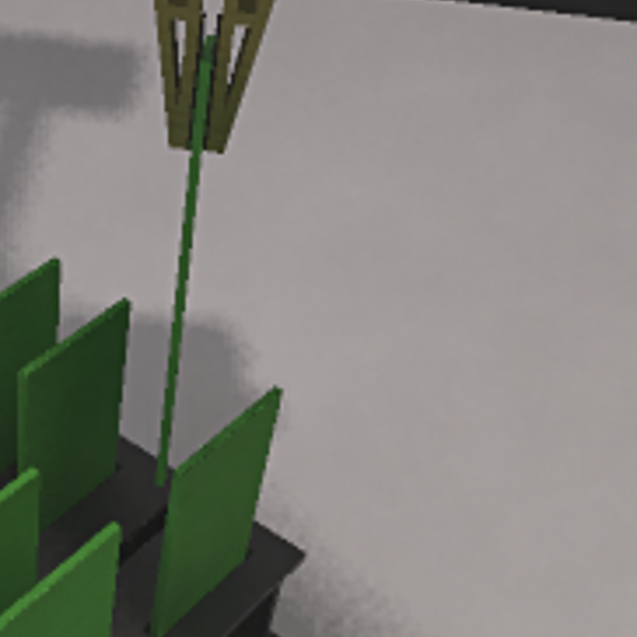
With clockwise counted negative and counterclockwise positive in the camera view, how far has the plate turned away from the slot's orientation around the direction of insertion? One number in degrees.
+34°
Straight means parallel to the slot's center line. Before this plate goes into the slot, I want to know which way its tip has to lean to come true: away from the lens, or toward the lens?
Away from the lens
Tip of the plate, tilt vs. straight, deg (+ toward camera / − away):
19°
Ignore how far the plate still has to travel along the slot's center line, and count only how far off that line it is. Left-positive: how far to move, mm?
5.0 mm
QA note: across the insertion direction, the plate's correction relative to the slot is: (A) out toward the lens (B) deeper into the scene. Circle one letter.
A
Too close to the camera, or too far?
Too far.
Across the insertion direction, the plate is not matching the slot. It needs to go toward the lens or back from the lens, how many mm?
Toward the lens, 7.8 mm.
